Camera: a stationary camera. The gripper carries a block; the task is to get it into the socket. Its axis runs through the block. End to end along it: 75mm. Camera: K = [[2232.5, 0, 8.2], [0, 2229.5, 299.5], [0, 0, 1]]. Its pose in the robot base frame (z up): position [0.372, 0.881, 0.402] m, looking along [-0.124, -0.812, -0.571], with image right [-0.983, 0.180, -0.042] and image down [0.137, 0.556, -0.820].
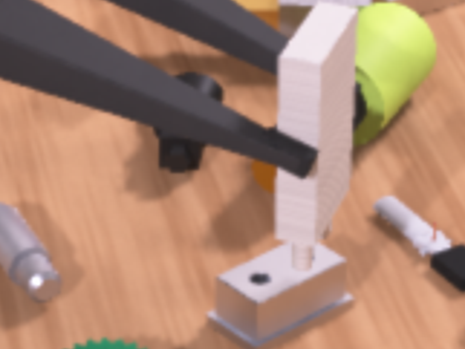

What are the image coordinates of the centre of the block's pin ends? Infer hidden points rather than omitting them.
[311, 250]
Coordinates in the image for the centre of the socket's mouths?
[281, 267]
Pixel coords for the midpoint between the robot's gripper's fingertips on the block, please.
[334, 131]
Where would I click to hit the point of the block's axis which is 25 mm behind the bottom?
[314, 181]
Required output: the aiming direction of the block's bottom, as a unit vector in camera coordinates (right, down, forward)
[0.05, 0.80, 0.60]
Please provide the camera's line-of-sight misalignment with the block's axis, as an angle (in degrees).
54.5
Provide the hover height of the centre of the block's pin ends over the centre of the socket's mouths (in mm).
10.4
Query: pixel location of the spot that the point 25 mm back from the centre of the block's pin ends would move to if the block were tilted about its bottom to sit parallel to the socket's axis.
[314, 179]
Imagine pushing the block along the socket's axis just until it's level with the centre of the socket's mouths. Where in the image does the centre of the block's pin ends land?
[310, 278]
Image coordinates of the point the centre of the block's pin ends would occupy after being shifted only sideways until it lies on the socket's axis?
[282, 239]
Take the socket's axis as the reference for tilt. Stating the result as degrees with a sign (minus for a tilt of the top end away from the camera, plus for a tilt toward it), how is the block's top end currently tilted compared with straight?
+1.9°
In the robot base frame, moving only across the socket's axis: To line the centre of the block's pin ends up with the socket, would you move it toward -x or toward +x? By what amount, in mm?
6.7 mm +x
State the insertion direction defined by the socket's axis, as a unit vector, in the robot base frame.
[0.00, 0.00, -1.00]
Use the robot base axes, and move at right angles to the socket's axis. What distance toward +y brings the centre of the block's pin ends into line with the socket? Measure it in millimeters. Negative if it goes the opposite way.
-8.0
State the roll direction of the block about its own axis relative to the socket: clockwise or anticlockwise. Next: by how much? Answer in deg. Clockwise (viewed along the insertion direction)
28.2 degrees anticlockwise
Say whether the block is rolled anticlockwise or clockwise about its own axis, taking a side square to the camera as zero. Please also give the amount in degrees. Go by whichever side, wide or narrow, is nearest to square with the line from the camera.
17.6 degrees clockwise
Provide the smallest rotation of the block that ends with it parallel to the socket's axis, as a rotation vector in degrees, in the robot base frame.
[2, -1, 0]
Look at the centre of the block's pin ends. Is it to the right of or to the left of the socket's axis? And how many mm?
8.8 mm right
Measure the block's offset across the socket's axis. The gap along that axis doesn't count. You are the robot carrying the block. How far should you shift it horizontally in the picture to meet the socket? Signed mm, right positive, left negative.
-8.8 mm
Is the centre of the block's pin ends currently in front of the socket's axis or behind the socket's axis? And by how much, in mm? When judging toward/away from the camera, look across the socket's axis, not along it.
5.5 mm in front
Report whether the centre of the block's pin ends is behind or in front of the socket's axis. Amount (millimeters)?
5.5 mm in front
